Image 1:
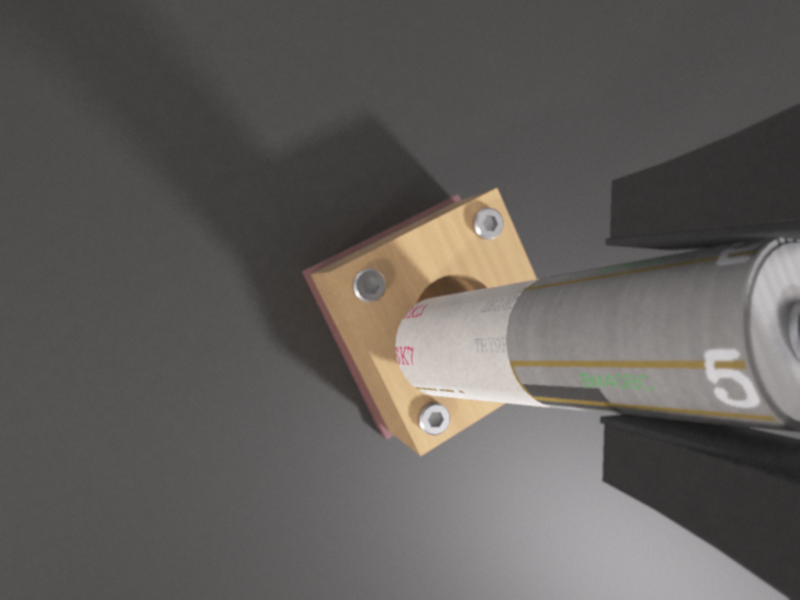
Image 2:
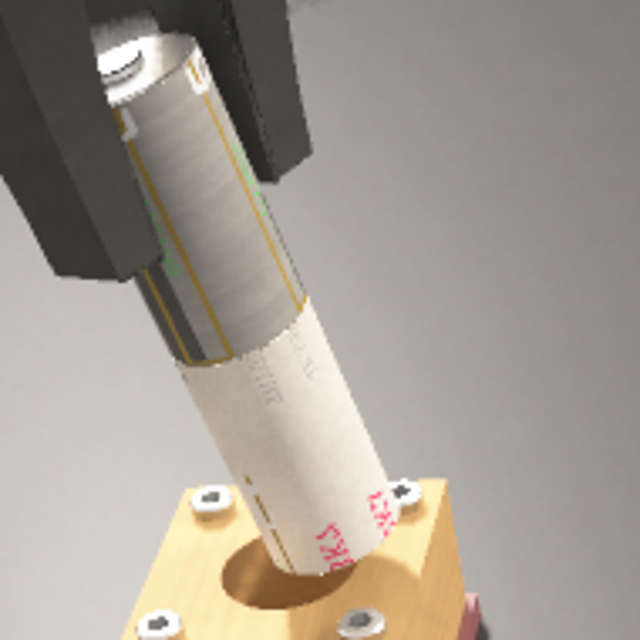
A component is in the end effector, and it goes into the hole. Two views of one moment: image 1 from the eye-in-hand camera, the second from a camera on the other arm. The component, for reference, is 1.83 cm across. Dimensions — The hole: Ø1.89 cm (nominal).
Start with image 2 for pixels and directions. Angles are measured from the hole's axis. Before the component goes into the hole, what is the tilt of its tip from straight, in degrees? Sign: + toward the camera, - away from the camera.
+2°
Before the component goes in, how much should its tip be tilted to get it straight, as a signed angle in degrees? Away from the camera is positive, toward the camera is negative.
+2°
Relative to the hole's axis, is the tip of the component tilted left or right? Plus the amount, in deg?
11 deg right
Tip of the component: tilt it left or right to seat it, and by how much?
Left by 11°
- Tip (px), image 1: (437, 346)
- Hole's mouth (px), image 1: (457, 321)
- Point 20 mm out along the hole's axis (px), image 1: (505, 328)
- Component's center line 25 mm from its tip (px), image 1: (523, 342)
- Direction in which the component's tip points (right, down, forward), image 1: [-0.46, 0.09, 0.88]
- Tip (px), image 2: (336, 533)
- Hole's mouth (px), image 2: (288, 567)
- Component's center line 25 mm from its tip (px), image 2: (262, 374)
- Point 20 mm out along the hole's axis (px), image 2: (258, 440)
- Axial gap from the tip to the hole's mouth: 4 mm
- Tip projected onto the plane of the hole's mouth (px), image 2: (342, 560)
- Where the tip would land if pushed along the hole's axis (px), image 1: (429, 344)
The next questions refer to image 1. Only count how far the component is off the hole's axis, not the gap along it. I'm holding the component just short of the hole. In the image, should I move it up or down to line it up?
up
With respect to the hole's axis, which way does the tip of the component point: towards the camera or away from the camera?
Towards
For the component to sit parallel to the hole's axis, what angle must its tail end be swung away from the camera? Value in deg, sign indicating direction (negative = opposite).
-8
